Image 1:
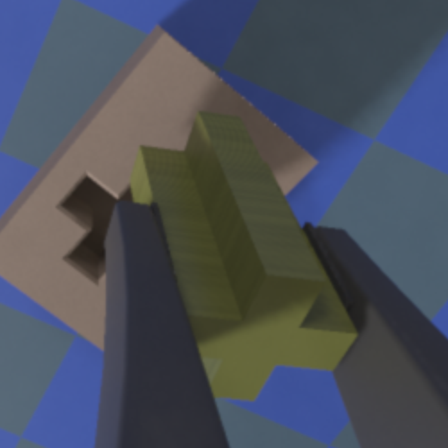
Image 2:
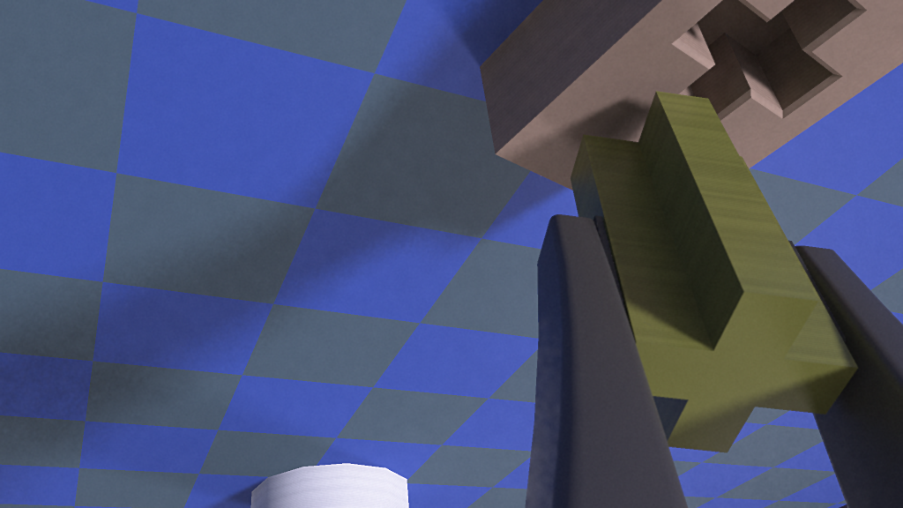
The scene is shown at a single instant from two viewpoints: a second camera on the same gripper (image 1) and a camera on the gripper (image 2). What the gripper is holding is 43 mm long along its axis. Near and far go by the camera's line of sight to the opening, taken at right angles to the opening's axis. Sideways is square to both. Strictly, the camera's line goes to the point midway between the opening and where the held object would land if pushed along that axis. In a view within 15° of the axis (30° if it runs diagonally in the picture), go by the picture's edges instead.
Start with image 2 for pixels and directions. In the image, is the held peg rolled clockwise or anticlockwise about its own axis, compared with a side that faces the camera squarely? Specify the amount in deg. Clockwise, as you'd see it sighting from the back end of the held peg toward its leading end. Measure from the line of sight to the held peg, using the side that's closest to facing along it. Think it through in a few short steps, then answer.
Across its leading end, its midline runs from (576, 156) to (732, 177)
Square to the camera, that would run from (578, 196) to (736, 136)
So it's rolled about 34° clockwise
Final answer: Clockwise, 34 degrees

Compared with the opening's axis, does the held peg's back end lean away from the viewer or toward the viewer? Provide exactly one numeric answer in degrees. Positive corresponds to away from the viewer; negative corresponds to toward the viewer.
-17

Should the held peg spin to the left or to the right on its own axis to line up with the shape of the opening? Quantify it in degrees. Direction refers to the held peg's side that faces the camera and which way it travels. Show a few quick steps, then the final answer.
Across its leading end, its midline runs from (576, 156) to (732, 177)
Matched to the opening, that would run from (595, 124) to (710, 206)
So it's rolled about 28° to the left
Final answer: Right, 28 degrees

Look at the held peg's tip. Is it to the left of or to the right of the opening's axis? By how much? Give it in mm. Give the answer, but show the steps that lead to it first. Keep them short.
Leading end at (655, 167), opening at (760, 60)
Gap along the axis ≈ 5.8 mm
Pushed straight in, it lands at (645, 139)
Its miss has a component of 135.4 px to the left
Scale that way ≈ 7.25 px/mm
Offset = 135.4 / 7.25 = 18.7 mm
Final answer: Left, 18.7 mm

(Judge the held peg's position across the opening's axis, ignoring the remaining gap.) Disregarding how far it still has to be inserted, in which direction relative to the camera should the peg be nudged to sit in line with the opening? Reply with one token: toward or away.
toward

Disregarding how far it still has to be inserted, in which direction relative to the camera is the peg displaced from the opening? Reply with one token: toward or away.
away
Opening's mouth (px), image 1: (121, 228)
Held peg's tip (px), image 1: (197, 171)
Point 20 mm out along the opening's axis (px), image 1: (123, 270)
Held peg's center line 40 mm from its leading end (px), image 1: (255, 330)
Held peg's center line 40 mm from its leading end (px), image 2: (728, 362)
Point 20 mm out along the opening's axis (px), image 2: (812, 167)
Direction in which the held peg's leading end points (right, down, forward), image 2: [0.00, -0.62, 0.78]
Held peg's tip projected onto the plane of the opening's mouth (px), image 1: (193, 162)

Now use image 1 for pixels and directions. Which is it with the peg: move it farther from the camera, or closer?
Move it farther from the camera, 10.3 mm.

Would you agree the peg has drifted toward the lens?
Yes

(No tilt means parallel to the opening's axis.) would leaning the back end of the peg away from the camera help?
no

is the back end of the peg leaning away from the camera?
yes
